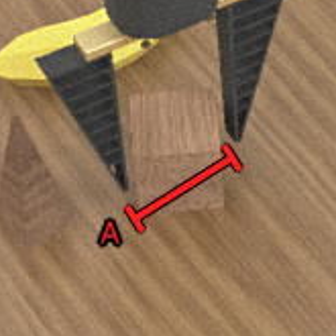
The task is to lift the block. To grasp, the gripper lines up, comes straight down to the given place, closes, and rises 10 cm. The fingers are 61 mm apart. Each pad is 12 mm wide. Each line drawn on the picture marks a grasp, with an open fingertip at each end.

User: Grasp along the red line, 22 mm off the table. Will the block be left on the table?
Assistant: Yes.
